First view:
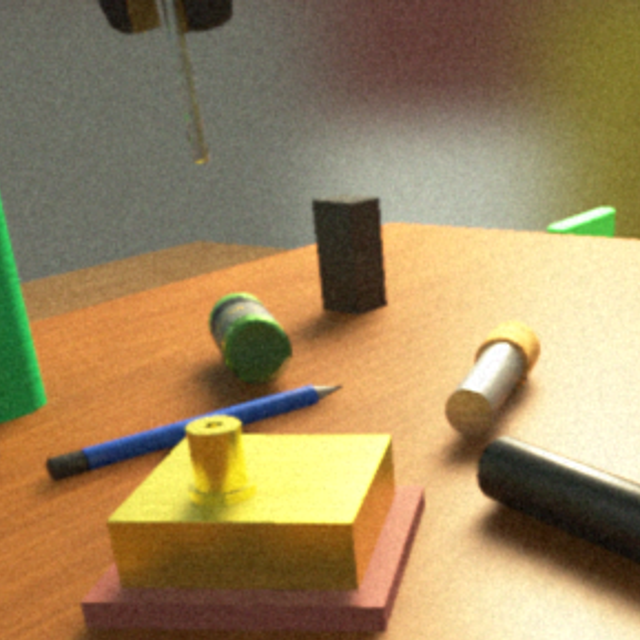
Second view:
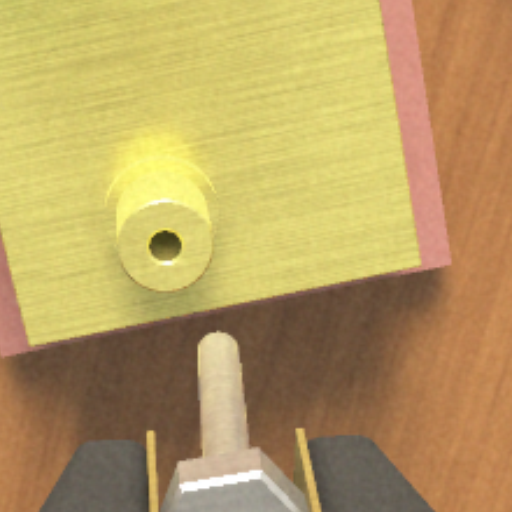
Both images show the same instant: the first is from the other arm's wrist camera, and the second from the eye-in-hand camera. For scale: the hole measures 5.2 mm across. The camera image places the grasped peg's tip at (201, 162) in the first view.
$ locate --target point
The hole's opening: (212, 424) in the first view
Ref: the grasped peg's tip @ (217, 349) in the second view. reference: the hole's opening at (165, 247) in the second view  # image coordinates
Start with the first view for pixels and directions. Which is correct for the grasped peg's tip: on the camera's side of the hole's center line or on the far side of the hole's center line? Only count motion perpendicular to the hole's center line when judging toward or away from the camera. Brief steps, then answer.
The first view: tip at (201, 162), hole at (212, 424)
The second view: tip at (217, 349), hole at (165, 247)
Let g be the gap along the axis, d the offset away from the first view's camera, and s the offset to the right in the first view
s ≈ 8.0 mm
In the first view it looks 68.9 mm out along the axis: 0.95 g + 0.32 d = 68.9
In the second view it looks 12.4 mm out along the axis: 0.3 g - 0.87 d - 0.4 s = 12.4
Solving: g = 70.4 mm, d = 6.3 mm
Answer: Far side
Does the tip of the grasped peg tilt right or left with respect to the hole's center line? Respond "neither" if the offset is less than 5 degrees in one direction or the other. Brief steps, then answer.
Tip at (201, 162)
30 mm back along its center line: (177, 35)
If it were straight, that would be at (183, 35)
The difference has a component of 5.3 px left
At about 4.09 px/mm, that's 5.3 / 4.09 = 1.3 mm
Its back end leans asin(1.3 / 30) = 2° that way, so its tip points right
Answer: neither
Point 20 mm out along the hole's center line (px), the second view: (170, 286)
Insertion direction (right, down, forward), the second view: [-0.03, -0.33, 0.94]
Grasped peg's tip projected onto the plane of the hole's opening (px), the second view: (188, 190)
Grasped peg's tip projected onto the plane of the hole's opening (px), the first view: (239, 415)
